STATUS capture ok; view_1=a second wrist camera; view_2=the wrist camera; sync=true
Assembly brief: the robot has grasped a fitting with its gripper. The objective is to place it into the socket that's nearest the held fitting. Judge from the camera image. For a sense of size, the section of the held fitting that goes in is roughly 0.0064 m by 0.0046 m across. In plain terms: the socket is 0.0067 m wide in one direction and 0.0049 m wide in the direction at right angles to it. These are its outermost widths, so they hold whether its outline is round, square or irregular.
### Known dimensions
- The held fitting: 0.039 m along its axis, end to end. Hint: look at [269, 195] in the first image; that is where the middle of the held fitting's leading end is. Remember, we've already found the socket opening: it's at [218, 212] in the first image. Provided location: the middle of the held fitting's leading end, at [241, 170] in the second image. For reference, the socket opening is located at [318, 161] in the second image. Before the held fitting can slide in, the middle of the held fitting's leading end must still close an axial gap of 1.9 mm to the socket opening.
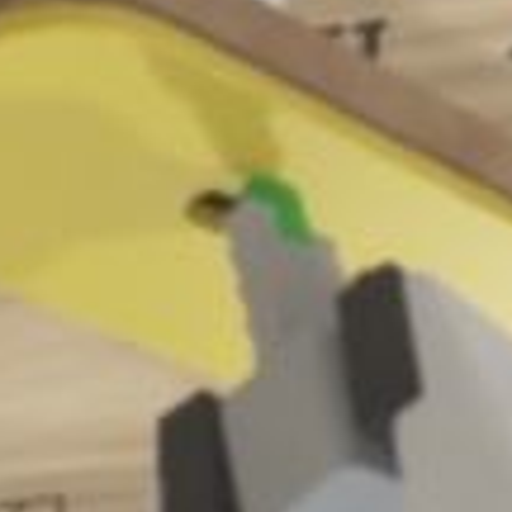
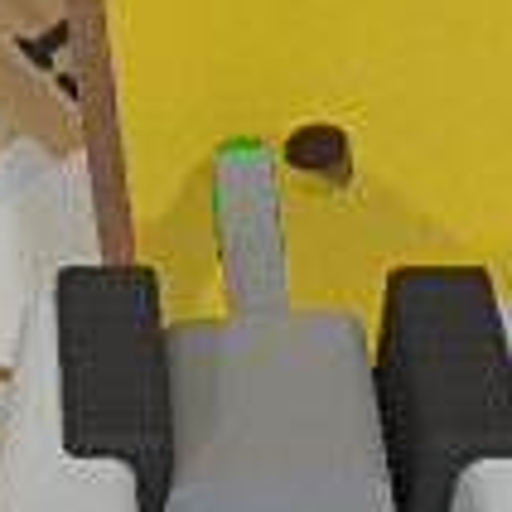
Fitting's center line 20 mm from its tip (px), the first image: [310, 352]
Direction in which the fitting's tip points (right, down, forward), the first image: [-0.11, -0.63, 0.77]
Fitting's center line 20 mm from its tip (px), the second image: [260, 350]
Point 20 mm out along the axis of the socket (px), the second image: [354, 338]
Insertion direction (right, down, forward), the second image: [0.02, -0.51, 0.86]
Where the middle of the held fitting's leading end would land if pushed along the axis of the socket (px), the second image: [239, 155]
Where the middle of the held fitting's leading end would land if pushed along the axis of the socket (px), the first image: [265, 181]
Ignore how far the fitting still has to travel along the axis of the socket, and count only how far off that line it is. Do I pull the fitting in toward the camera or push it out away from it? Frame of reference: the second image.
Push it out away from the camera, 1.8 mm.
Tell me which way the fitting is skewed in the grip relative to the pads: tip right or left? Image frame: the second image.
Right
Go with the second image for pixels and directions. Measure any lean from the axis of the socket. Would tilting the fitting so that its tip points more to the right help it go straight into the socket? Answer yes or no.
no
